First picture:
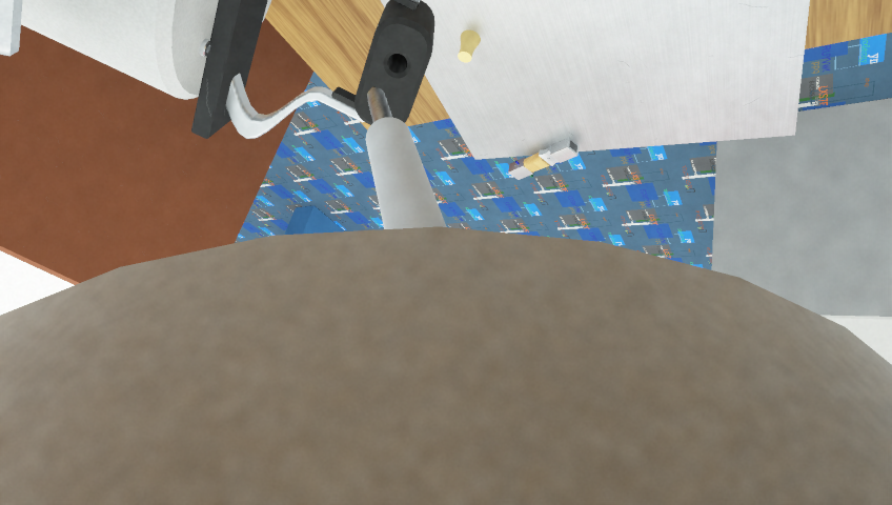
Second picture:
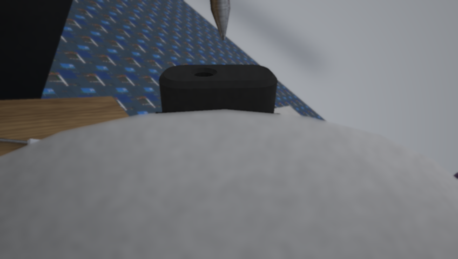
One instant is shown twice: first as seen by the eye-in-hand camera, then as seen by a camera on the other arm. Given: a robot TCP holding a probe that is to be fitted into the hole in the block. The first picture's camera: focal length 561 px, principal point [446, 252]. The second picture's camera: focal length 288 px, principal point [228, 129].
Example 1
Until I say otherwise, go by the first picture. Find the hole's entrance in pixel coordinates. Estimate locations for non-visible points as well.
[397, 64]
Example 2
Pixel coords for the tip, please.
[373, 87]
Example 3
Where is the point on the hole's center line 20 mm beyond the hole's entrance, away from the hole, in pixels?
[391, 89]
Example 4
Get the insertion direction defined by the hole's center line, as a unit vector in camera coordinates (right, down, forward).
[0.00, -0.59, 0.81]
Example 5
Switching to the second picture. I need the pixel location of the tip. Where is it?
[223, 40]
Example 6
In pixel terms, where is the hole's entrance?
[203, 72]
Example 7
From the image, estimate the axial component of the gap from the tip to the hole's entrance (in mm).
9.9 mm
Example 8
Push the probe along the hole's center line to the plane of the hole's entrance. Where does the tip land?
[222, 77]
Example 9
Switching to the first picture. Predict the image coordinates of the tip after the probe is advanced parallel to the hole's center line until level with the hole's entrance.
[377, 75]
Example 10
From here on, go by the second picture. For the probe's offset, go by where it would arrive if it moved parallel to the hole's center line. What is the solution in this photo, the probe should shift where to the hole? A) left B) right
A
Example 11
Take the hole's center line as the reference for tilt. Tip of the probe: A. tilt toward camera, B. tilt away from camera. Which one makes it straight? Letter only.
B
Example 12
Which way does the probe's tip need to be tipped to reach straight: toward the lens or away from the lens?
Away from the lens, by 10.3°.
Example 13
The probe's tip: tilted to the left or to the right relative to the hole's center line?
Right
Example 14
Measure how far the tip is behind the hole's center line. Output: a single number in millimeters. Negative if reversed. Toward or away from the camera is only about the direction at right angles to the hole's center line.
-4.1
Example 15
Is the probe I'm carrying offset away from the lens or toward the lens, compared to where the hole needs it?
It's offset toward the lens.
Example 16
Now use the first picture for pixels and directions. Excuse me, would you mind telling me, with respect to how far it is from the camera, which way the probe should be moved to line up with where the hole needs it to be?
Nearer the camera
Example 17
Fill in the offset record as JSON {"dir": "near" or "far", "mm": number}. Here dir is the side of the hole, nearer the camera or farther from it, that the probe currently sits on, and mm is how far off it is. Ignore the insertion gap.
{"dir": "far", "mm": 5.0}
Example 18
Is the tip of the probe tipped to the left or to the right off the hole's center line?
Left
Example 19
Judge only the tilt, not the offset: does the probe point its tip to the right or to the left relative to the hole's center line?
Left
